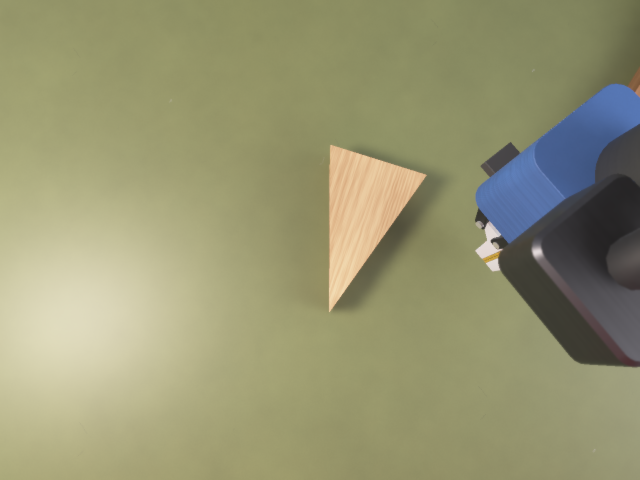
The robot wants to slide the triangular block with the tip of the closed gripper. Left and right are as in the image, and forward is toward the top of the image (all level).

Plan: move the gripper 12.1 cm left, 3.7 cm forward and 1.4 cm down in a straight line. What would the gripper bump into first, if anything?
The triangular block
